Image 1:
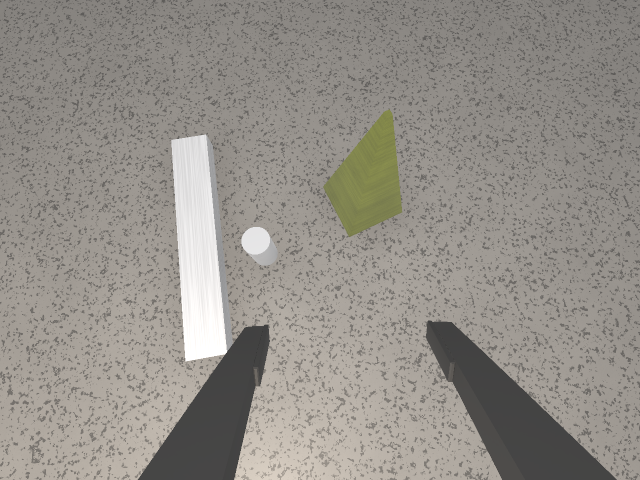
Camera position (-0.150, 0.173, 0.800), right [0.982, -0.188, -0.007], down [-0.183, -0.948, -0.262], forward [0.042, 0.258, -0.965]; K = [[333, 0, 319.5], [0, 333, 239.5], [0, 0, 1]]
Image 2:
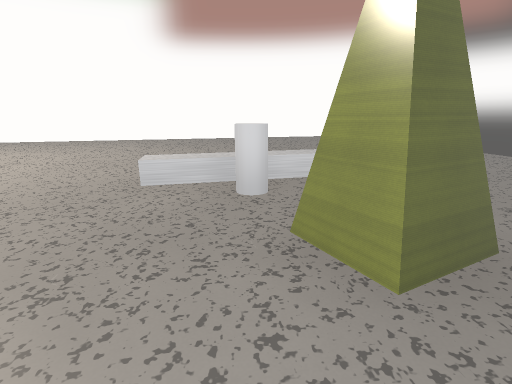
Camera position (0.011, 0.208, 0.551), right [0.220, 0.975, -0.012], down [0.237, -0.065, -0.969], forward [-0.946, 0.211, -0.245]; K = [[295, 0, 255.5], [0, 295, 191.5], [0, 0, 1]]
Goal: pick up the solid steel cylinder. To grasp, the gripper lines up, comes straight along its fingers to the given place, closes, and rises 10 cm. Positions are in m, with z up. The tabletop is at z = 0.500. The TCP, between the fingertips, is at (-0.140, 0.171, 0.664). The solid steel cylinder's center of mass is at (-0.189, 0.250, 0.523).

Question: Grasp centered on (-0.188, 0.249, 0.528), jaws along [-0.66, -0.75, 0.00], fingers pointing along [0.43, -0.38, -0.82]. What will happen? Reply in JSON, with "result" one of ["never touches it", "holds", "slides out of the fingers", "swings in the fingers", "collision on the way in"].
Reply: {"result": "holds"}
